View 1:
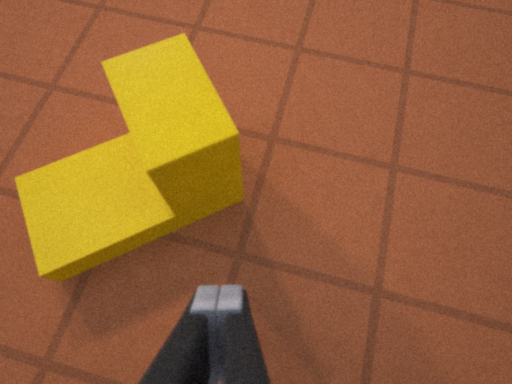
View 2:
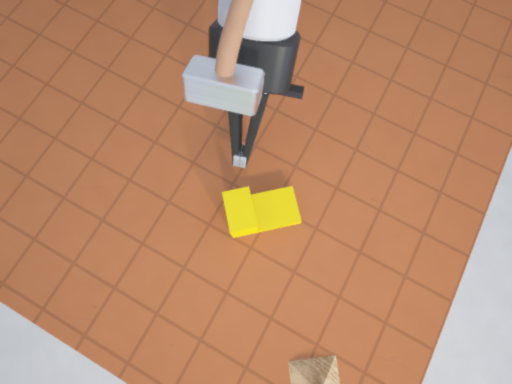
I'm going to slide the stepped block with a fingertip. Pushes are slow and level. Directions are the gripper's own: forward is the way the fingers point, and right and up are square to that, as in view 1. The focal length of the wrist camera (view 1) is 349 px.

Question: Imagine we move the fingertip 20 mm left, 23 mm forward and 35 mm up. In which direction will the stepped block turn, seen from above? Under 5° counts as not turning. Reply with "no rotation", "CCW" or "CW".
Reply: no rotation
